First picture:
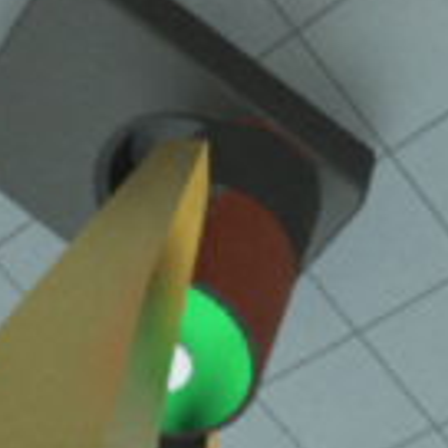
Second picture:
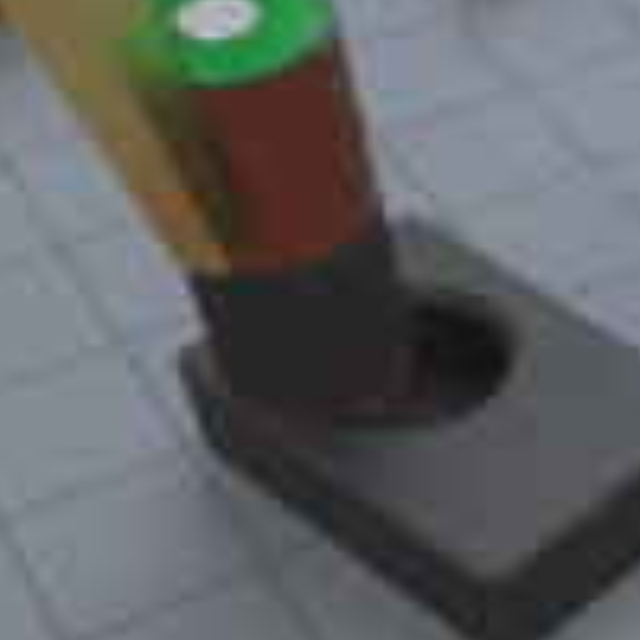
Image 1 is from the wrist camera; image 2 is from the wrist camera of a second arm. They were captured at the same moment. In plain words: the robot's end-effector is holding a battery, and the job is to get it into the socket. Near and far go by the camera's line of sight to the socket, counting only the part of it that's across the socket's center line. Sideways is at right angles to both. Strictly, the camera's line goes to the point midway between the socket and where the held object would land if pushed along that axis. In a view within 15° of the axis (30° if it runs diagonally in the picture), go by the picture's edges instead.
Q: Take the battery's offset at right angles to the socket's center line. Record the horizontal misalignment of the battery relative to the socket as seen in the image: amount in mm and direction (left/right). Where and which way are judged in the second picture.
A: 11.3 mm left
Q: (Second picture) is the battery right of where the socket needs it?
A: no
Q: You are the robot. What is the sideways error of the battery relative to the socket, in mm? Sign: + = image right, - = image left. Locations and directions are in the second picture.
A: -11.3 mm
